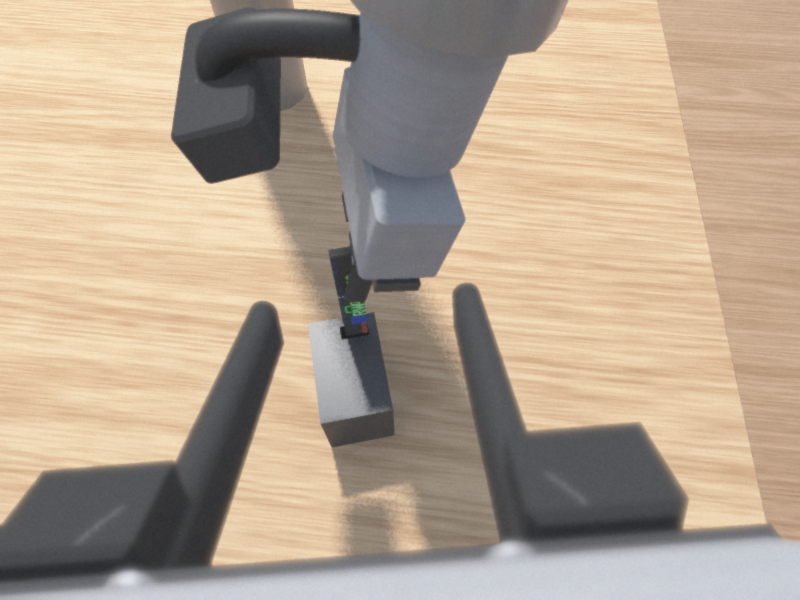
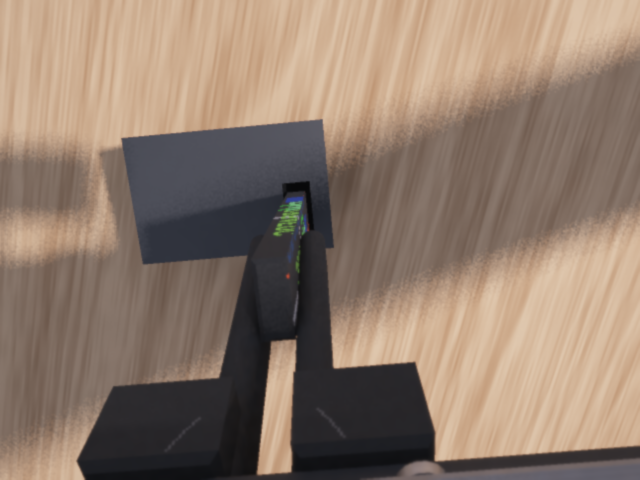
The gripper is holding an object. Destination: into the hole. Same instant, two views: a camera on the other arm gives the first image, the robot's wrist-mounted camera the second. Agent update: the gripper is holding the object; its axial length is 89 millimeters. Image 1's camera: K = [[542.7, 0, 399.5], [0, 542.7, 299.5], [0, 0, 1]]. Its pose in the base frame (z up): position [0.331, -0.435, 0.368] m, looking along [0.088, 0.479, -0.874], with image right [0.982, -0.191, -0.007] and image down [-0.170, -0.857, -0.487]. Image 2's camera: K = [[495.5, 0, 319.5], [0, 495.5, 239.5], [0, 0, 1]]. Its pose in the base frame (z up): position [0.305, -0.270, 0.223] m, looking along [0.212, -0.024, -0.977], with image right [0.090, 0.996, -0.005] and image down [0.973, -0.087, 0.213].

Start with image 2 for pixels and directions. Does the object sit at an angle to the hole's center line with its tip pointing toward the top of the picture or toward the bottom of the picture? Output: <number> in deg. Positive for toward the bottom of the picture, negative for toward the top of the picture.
0
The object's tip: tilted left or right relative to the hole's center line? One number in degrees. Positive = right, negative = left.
0
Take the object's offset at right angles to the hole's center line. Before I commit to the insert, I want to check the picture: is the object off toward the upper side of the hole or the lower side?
It's off toward the lower side in the picture.
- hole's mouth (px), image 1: [354, 330]
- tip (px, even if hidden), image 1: [356, 330]
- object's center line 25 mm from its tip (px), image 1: [353, 312]
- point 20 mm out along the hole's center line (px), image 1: [351, 316]
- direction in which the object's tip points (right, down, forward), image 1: [0.00, 0.49, 0.87]
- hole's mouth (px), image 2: [298, 208]
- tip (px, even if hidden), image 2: [298, 212]
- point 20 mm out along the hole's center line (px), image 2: [295, 218]
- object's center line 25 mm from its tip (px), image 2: [294, 226]
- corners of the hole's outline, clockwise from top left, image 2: [281, 183], [309, 180], [314, 233], [287, 235]
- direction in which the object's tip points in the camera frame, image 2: [0.00, -0.22, 0.98]
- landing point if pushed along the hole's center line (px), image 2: [298, 212]
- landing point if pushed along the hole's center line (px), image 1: [356, 330]
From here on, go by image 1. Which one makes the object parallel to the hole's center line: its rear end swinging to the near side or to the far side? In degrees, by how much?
0°
